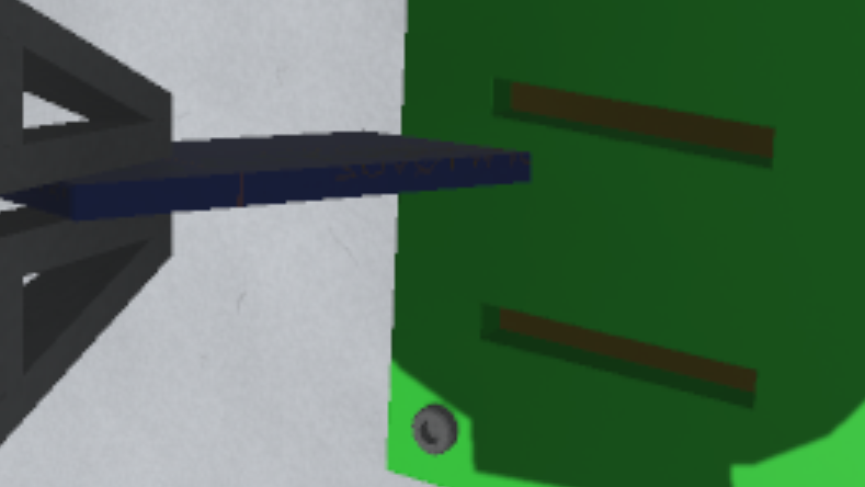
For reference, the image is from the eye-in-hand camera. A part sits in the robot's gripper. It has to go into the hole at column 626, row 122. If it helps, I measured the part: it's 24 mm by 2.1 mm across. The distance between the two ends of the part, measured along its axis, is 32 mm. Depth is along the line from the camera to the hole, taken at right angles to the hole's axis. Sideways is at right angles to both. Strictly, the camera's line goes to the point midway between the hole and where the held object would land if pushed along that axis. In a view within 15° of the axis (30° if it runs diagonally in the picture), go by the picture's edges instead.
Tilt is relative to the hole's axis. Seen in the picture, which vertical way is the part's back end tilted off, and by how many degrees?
Up, 15°

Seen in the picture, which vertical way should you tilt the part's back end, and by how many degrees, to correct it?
Down, 15°

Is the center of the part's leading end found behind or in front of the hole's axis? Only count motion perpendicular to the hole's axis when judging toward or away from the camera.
behind

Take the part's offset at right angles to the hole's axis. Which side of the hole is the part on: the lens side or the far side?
the far side

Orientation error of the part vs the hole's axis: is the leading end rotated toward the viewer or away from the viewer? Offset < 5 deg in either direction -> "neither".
toward

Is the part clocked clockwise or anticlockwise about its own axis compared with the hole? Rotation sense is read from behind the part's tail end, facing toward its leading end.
anticlockwise

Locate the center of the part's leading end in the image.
[443, 154]

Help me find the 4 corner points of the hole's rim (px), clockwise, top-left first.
[492, 78], [773, 129], [770, 169], [490, 116]

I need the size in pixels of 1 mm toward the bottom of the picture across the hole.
12.7

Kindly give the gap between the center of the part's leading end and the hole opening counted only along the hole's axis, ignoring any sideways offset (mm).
8

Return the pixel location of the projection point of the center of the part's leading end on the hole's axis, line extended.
[576, 143]

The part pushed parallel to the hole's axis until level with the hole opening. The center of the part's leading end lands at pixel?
[498, 133]
